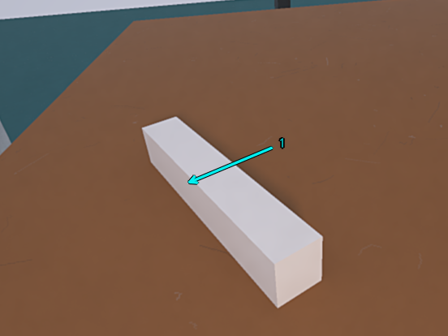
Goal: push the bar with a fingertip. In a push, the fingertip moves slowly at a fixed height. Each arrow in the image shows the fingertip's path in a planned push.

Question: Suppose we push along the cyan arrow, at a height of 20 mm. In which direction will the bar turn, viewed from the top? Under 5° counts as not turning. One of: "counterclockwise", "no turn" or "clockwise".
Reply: counterclockwise
